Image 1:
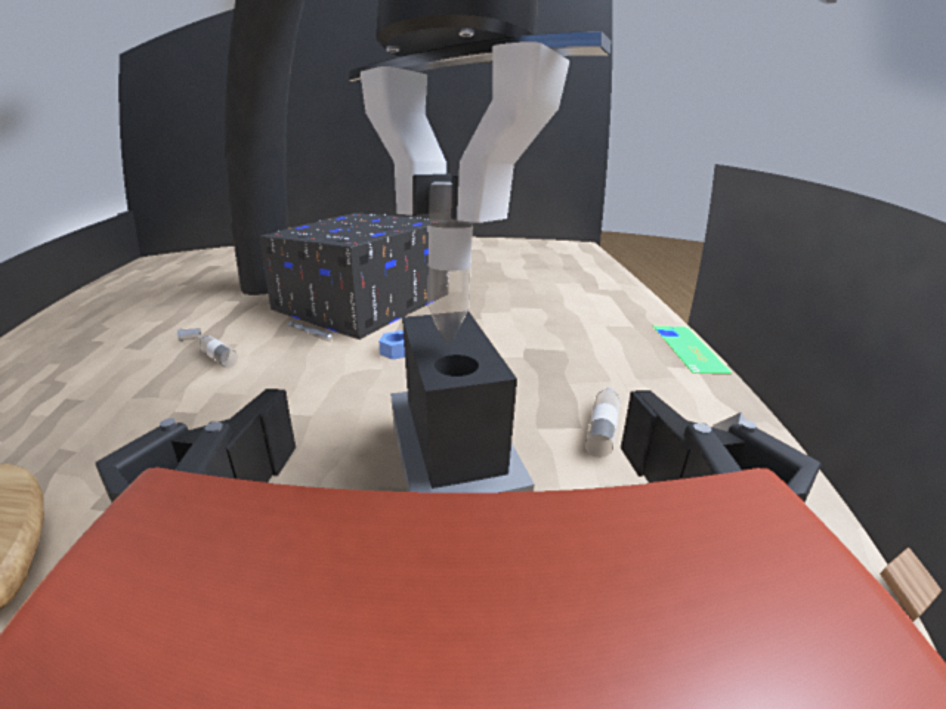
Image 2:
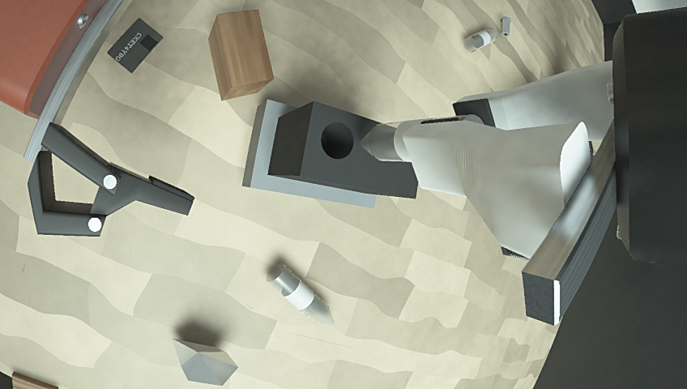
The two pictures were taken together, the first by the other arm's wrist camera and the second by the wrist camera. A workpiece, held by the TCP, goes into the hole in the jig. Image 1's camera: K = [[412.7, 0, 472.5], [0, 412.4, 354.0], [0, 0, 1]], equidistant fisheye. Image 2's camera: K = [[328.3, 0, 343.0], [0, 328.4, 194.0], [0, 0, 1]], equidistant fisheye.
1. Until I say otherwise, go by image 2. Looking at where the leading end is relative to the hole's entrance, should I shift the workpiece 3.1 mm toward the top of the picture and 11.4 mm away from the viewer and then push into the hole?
Not yet. That move goes the wrong way. Swing the workpiece's rear end 2° toward the top of the picture, pivoting on its leading end. Shift the workpiece 3.1 mm toward the top of the picture and 11.4 mm toward the viewer. Then slide it straight in.
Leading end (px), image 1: (447, 340)
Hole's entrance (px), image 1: (456, 365)
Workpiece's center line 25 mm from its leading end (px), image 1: (449, 285)
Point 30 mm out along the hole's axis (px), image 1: (456, 297)
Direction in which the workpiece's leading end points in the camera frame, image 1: [-0.04, 0.90, 0.43]
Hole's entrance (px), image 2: (337, 140)
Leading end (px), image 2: (364, 143)
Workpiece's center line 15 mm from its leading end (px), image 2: (382, 142)
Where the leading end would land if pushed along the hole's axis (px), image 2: (357, 143)
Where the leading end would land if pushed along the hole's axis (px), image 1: (447, 352)
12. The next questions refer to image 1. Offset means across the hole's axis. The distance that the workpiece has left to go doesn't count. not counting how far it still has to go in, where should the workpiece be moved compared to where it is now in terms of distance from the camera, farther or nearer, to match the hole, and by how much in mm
nearer, 11.2 mm
